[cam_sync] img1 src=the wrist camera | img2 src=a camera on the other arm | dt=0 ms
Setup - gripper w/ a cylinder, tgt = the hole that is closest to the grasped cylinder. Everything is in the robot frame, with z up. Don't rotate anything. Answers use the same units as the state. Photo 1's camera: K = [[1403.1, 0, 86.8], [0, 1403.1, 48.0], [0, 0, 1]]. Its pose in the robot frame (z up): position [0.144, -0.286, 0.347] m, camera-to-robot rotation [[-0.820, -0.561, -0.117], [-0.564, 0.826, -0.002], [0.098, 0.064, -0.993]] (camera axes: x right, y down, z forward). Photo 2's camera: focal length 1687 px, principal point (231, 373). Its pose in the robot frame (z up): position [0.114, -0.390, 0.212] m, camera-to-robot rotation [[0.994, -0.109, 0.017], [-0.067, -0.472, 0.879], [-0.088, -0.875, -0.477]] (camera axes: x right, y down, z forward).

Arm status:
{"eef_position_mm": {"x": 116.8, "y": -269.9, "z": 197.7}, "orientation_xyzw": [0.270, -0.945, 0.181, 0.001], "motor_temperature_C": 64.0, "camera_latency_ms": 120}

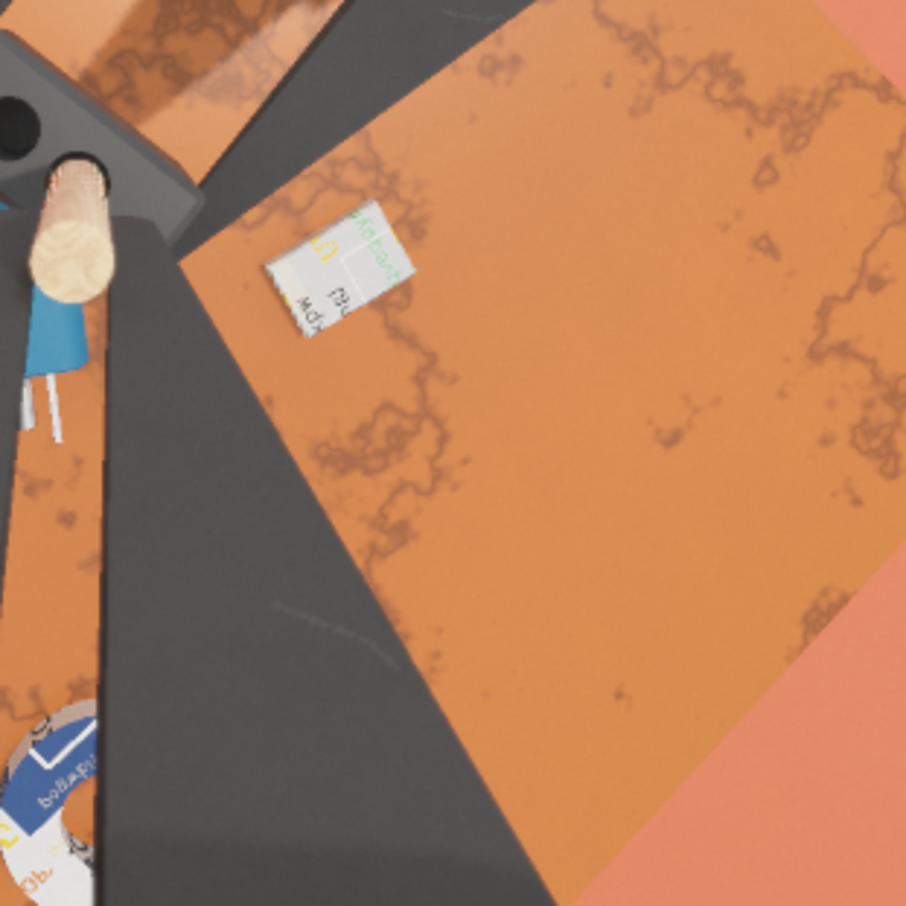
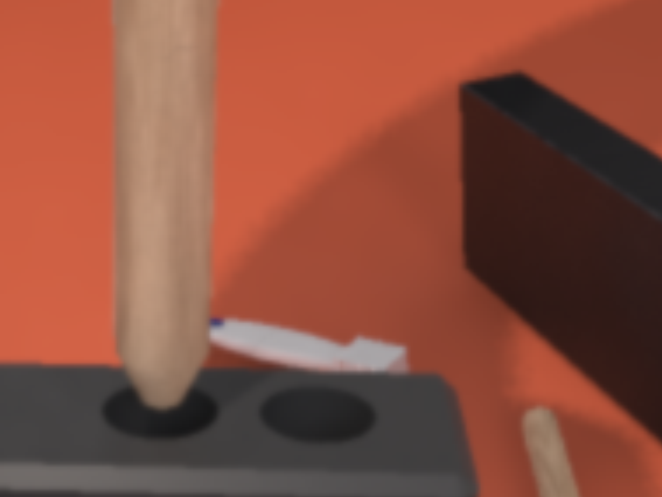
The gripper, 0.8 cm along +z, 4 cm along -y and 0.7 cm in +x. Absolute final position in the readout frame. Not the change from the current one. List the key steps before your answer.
Now at {"x": 116.8, "y": -269.9, "z": 197.7}
Move by {"x": 7.0, "y": -40.0, "z": 8.0}
x: 116.8 + 7.0 = 123.8
y: -269.9 - 40.0 = -309.9
z: 197.7 + 8.0 = 205.7
So: {"x": 123.8, "y": -309.9, "z": 205.7}
